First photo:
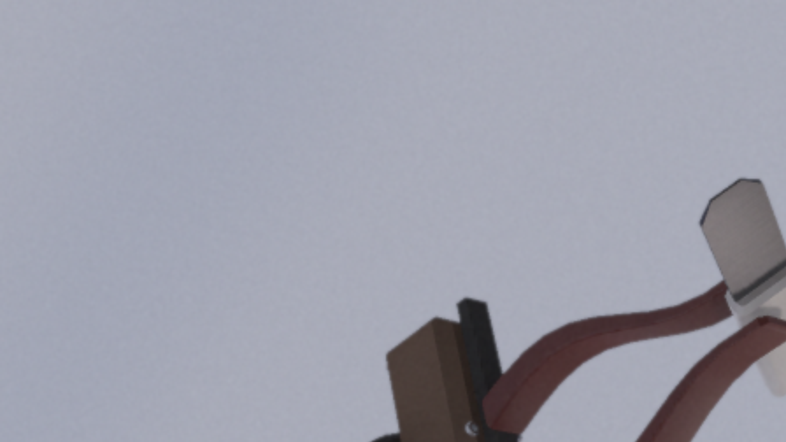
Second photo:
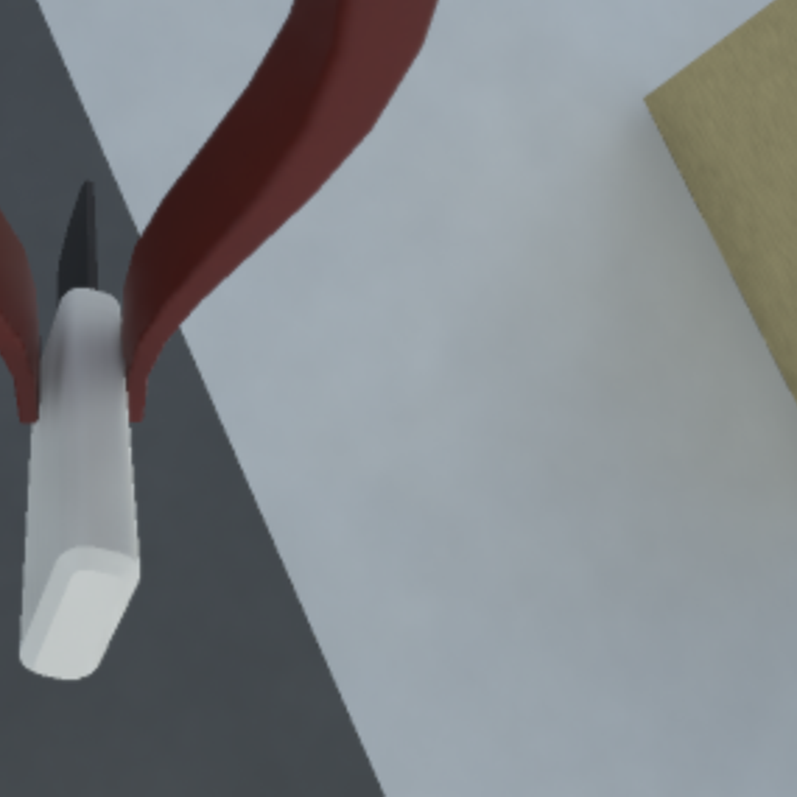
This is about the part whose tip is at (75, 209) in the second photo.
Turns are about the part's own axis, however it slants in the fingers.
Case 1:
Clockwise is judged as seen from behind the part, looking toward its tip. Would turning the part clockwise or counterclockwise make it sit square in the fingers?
Counterclockwise
